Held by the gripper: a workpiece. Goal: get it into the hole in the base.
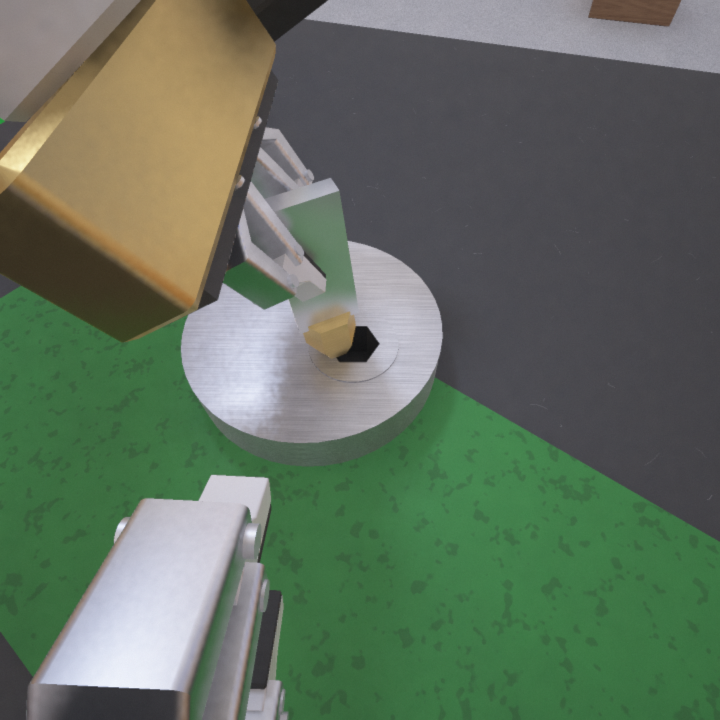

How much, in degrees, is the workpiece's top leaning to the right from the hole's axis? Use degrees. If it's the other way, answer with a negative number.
-5
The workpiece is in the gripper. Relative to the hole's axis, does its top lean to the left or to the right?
left
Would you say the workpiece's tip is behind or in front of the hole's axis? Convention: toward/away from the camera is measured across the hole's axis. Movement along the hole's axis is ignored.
in front
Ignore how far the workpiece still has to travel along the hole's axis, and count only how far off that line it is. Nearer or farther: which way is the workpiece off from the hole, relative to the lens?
Nearer
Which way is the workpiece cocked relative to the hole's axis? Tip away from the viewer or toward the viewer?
toward
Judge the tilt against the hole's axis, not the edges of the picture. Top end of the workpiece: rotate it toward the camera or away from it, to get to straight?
Toward
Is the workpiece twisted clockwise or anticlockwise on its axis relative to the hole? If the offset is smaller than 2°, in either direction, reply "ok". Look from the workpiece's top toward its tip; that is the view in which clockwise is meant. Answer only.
anticlockwise
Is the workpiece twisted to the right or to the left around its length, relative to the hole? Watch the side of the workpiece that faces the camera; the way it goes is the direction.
right
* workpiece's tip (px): (334, 346)
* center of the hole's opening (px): (353, 343)
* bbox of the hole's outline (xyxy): [328, 325, 378, 362]
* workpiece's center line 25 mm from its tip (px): (326, 313)
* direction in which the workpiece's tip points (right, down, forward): [0.11, 0.59, 0.80]
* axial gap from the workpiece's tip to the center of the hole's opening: 1 mm
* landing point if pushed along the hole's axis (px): (334, 347)
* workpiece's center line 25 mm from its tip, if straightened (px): (331, 314)
